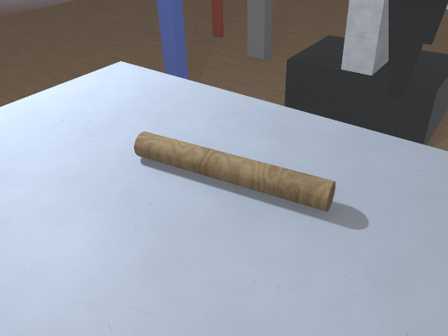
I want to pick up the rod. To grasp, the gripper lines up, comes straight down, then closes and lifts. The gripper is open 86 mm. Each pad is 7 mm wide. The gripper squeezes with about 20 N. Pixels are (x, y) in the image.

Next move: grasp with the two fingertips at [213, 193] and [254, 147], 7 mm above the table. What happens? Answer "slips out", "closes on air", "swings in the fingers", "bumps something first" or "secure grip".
secure grip
